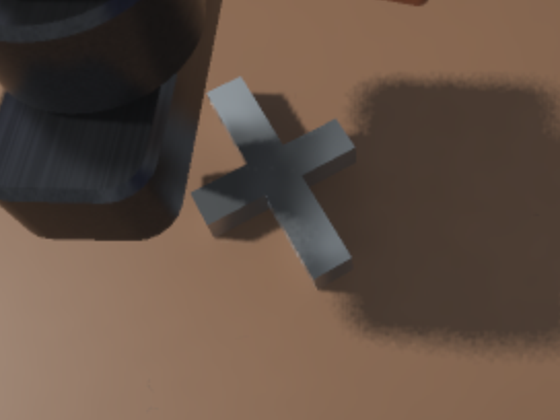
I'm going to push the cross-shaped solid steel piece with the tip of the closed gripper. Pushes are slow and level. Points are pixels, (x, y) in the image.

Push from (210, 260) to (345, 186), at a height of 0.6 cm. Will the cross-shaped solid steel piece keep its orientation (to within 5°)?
No.
